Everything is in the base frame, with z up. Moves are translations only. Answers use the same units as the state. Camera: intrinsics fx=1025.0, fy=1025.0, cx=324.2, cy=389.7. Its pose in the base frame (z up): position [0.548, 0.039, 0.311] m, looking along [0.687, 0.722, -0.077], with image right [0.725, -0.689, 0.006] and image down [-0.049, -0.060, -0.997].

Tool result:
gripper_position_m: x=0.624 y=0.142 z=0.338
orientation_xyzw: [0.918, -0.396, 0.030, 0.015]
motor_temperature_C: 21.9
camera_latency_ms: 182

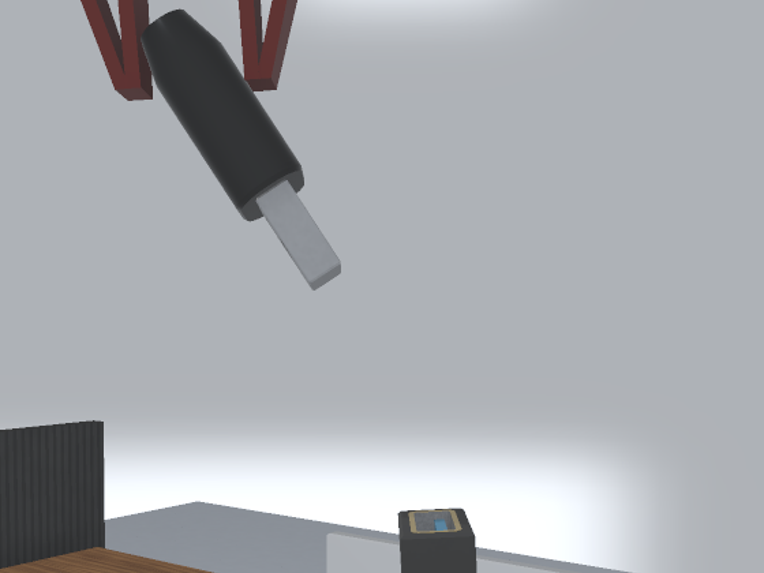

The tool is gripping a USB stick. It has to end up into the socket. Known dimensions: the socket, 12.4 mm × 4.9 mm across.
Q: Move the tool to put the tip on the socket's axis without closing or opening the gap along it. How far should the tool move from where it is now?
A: x=0.011 y=-0.006 z=0.001
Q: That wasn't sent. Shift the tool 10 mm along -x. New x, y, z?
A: x=0.614 y=0.142 z=0.338
